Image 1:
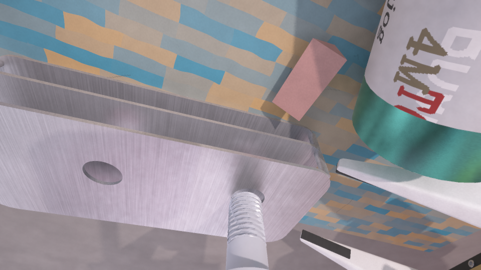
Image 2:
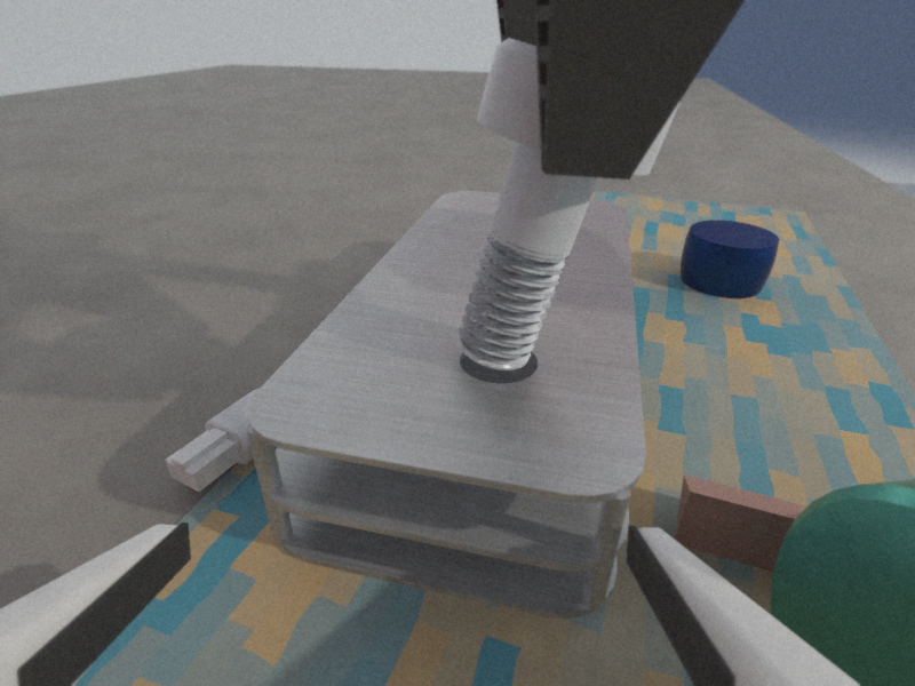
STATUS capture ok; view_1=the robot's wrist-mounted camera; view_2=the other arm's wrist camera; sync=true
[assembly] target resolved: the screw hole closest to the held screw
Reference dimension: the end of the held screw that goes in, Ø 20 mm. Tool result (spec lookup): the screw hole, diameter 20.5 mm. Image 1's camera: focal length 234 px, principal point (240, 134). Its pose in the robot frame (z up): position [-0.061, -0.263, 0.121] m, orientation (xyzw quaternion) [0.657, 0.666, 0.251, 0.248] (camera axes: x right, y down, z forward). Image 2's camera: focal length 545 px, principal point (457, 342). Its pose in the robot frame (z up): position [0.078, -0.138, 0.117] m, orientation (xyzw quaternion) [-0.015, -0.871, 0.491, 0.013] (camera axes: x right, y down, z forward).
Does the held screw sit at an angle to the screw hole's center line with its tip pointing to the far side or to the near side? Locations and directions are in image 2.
near side
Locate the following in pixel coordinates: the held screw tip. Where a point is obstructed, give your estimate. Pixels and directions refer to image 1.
(245, 203)
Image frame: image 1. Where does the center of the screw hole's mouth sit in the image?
(247, 198)
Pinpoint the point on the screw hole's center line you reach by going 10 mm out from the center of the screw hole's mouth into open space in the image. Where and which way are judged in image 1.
(248, 213)
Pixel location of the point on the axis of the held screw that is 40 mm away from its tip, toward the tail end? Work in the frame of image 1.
(247, 265)
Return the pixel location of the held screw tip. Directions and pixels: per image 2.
(492, 349)
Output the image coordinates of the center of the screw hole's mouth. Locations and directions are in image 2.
(498, 360)
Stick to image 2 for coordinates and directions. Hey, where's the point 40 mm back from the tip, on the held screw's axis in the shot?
(542, 202)
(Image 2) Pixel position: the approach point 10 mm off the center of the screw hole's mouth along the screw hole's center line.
(500, 327)
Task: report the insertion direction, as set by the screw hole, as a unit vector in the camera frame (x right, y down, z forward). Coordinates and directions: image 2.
[-0.01, 0.86, 0.52]
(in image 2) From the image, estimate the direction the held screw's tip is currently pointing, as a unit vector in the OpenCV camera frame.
[-0.25, 0.83, 0.49]
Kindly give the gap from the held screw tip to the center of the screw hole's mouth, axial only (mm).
2.4 mm
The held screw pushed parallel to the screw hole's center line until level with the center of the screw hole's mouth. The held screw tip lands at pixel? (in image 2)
(491, 357)
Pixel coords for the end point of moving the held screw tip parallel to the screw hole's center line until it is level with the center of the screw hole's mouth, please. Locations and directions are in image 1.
(245, 199)
